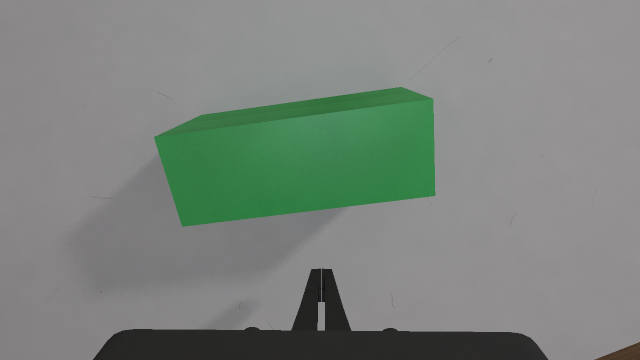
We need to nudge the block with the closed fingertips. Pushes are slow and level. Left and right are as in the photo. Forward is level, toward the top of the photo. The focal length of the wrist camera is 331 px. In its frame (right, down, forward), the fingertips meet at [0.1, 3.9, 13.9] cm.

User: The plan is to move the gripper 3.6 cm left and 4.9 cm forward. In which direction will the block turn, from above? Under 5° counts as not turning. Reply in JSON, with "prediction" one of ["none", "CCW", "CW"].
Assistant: {"prediction": "CW"}

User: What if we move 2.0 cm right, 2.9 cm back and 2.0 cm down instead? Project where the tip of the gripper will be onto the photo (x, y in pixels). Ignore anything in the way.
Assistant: [360, 298]
